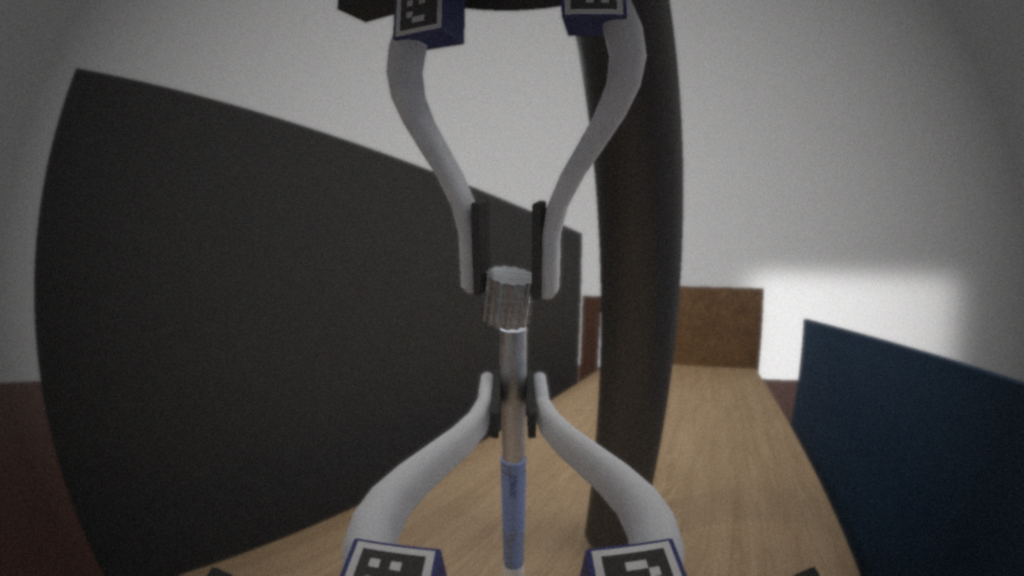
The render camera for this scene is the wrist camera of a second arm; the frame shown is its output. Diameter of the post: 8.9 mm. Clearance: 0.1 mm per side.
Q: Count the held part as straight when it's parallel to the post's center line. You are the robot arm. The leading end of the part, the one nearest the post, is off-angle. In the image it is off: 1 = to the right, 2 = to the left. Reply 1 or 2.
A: 2
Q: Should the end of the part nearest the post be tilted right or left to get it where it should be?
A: right
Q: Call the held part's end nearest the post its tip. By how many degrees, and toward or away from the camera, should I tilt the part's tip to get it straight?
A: 10 degrees, toward the camera.
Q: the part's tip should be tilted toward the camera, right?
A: yes
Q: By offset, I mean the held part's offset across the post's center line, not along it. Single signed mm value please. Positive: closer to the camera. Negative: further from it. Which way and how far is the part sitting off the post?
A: 5.5
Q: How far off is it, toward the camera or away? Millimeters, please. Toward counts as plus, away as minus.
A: +5.5 mm
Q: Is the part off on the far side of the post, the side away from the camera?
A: No
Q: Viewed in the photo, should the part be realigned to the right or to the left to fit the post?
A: Right
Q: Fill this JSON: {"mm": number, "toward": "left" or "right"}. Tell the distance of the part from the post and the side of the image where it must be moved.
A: {"mm": 2.5, "toward": "right"}
